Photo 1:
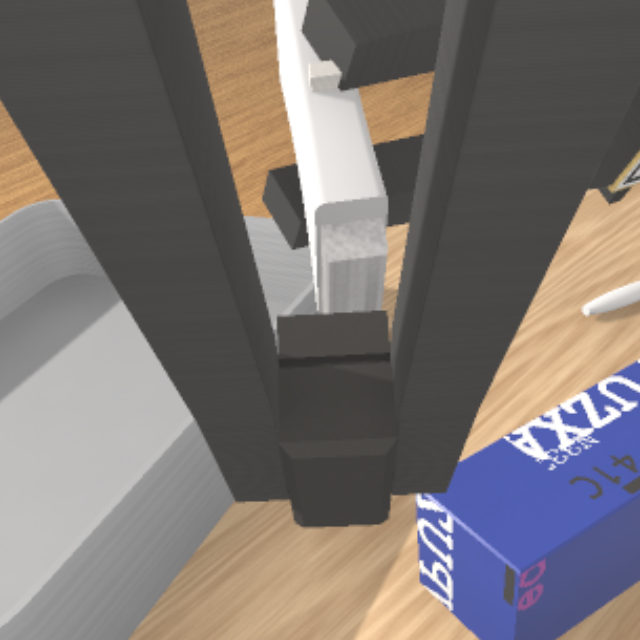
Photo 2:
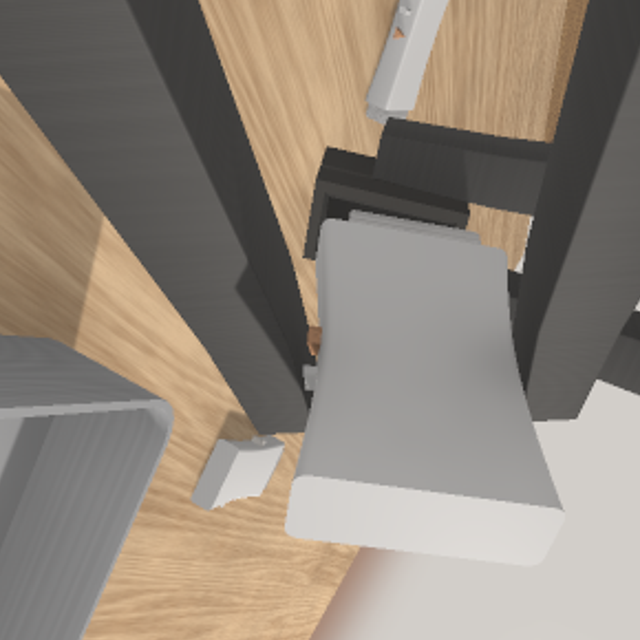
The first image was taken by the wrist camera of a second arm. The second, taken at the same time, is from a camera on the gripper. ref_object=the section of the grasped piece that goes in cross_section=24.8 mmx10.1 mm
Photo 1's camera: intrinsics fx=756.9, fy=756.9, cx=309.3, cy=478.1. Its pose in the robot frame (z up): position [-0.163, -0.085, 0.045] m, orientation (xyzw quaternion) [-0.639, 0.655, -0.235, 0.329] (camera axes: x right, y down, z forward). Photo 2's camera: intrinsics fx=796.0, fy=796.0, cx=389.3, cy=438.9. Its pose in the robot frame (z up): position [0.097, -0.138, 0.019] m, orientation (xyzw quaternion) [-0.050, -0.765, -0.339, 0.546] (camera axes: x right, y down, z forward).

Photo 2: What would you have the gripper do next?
Swing the grasped piece's back end 3° left and 6° to the near side, pivoting on its leading end. Move the grasped piece 5.1 mm left and 3.5 mm to the far side. Then guide it straight in.
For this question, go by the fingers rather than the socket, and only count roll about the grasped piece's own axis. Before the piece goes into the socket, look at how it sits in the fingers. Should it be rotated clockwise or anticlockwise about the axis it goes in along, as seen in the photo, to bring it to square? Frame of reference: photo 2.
It should be rotated anticlockwise.
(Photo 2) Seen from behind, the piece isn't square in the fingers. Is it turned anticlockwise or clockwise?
clockwise
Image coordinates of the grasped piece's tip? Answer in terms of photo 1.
[355, 300]
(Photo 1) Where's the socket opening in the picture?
[334, 368]
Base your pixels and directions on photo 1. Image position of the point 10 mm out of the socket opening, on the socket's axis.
[332, 321]
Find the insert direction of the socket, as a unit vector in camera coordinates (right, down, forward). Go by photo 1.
[0.03, 0.91, -0.42]
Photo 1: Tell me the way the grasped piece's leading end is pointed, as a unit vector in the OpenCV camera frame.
[0.13, 0.92, -0.36]
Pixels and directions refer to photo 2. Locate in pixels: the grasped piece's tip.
[409, 243]
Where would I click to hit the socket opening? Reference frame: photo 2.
[384, 236]
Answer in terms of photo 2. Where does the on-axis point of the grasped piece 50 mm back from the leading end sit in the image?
[418, 413]
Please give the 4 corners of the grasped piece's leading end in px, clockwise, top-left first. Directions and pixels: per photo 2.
[353, 209], [475, 231], [462, 275], [345, 254]
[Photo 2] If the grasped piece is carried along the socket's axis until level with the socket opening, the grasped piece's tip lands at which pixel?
[410, 222]
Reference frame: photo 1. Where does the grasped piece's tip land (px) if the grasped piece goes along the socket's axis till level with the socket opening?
[359, 353]
